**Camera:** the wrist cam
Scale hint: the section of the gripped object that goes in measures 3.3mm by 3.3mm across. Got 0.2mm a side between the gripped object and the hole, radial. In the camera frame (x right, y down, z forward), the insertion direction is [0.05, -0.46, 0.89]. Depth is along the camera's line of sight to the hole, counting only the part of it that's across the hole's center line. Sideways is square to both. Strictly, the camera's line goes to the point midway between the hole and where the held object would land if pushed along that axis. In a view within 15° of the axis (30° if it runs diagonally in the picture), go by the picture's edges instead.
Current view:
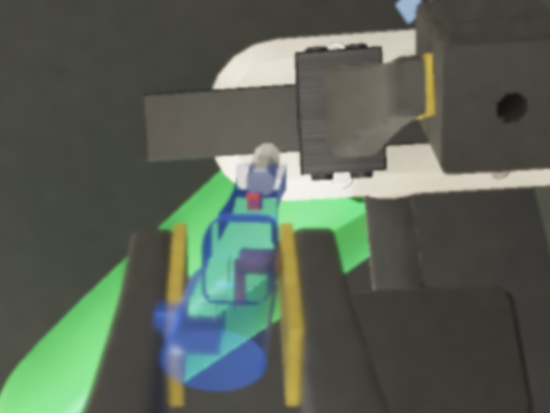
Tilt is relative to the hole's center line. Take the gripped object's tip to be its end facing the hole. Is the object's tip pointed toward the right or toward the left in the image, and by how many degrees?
Toward the right, 2°
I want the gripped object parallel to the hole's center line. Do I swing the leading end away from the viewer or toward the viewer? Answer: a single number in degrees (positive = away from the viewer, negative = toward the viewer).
-7
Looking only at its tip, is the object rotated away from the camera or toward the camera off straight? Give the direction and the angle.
Away from the camera, 7°
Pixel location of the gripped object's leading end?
(267, 155)
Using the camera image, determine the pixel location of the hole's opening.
(512, 108)
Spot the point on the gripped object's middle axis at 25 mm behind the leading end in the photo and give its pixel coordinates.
(251, 214)
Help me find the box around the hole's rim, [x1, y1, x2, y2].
[497, 93, 528, 122]
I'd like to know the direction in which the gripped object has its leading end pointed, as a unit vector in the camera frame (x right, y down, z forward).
[0.12, -0.37, 0.92]
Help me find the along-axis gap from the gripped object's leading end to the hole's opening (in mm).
2.2
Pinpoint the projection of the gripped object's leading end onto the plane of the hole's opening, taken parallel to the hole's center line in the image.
(267, 150)
